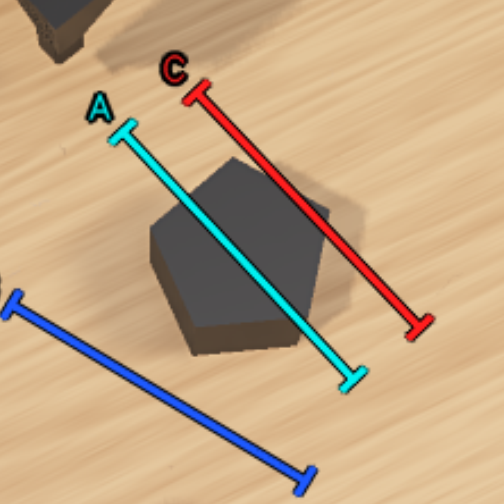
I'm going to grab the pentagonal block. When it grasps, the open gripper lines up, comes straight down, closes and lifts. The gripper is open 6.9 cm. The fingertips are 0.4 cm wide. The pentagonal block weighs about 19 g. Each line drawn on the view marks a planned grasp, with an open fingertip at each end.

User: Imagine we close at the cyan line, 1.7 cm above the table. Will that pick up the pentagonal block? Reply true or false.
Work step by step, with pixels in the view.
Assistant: Open fingertips: (122, 131) and (353, 379)
Way in: clear.
The fingers overlap it by 0.9 cm from their tips.
Width at the pads: 3.3 cm
Once gripped, the pads press on it head-on.
Weight: about 19 g
Center of mass: (239, 265), 0.3 cm horizontally from the middle of where it's gripped
The pads can hold that.
Answer: true
